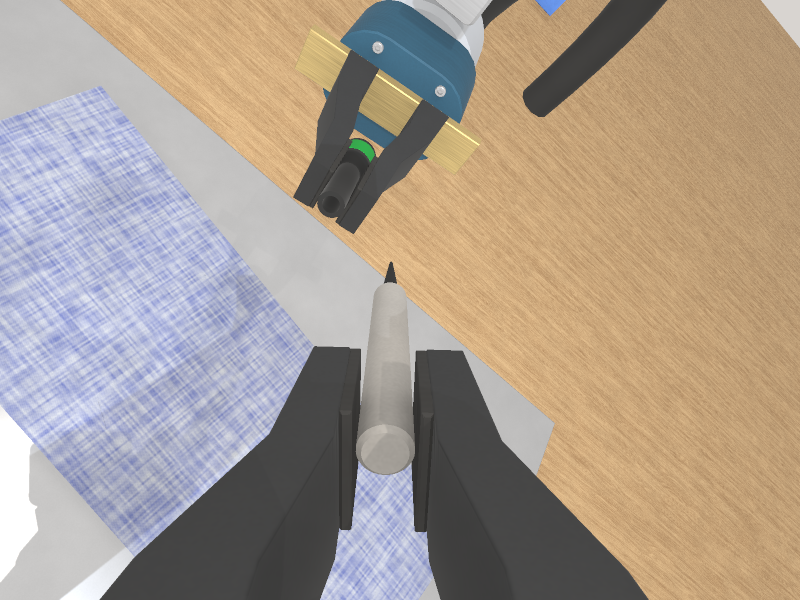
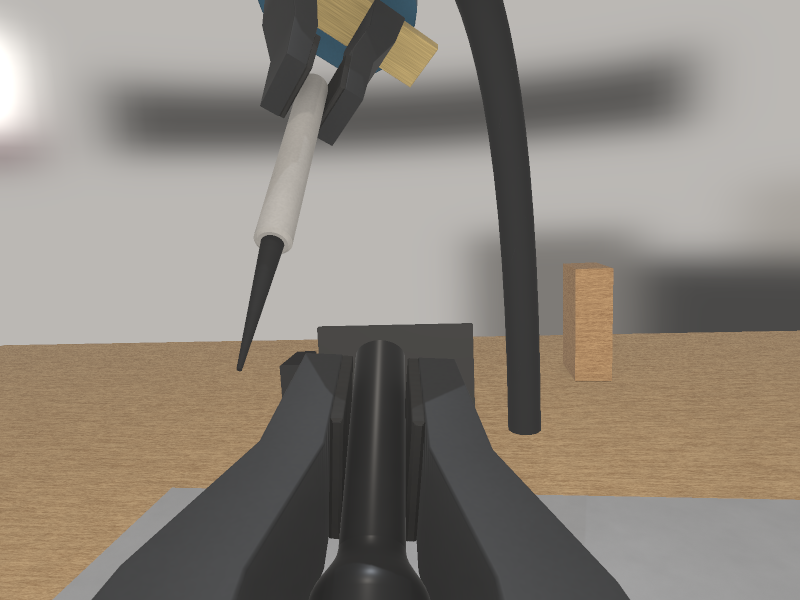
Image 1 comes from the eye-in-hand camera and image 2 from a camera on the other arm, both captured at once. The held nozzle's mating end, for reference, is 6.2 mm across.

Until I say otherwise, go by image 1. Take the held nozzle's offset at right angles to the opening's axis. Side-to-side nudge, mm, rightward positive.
-28 mm
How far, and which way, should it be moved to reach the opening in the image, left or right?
28 mm left
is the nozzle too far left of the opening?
no
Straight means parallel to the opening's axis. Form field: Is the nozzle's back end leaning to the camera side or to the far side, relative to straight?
The back end leans 10° to the camera side.
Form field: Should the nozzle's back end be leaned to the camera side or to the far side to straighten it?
The back end should be leaned 10° to the far side.
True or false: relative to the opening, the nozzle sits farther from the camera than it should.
True
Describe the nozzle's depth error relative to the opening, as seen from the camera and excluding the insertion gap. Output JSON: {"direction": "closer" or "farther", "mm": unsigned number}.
{"direction": "farther", "mm": 13}
